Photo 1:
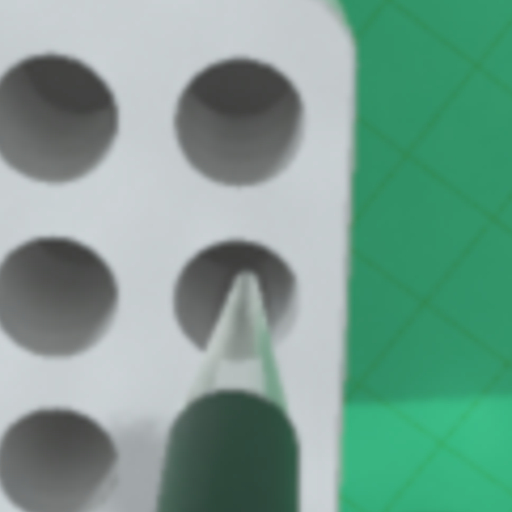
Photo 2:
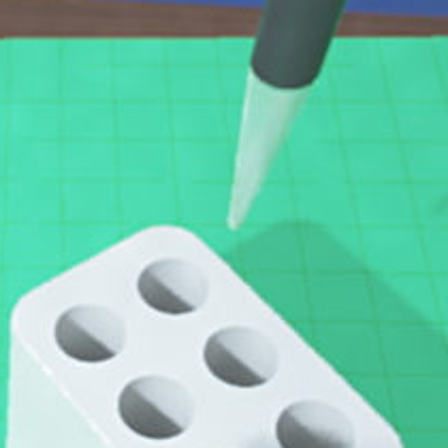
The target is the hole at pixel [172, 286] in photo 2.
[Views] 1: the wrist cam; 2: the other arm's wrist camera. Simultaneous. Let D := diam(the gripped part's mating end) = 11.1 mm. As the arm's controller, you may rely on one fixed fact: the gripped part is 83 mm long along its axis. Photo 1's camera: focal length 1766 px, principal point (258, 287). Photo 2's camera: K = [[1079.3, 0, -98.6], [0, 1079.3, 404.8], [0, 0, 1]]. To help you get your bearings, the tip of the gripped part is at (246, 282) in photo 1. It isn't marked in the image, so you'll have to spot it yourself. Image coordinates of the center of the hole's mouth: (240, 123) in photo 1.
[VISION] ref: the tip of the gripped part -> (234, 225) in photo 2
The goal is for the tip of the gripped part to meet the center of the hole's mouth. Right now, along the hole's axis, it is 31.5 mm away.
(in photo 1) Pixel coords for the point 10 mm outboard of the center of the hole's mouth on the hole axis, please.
(240, 140)
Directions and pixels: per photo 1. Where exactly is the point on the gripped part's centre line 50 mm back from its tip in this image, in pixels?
(230, 482)
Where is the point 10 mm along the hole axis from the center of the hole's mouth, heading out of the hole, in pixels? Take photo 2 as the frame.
(179, 258)
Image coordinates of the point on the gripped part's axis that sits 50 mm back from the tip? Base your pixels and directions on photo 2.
(295, 33)
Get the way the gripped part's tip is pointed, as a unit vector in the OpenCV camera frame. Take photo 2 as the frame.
[0.07, 0.47, 0.88]
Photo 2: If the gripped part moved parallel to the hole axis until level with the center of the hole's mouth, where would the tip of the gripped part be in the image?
(207, 316)
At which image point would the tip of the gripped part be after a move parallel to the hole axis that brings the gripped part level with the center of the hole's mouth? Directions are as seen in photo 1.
(244, 208)
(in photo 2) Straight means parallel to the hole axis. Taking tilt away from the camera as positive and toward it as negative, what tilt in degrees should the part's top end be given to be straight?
+3°
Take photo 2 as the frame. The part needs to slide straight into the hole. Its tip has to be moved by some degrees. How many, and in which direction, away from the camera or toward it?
3 degrees, toward the camera.
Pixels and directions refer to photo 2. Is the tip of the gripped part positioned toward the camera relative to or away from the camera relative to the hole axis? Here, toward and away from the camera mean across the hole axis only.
Toward
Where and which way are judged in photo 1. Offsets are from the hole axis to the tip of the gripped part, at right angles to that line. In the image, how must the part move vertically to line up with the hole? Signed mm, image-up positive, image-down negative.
+11.1 mm
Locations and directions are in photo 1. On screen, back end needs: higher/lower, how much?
Higher, 2°
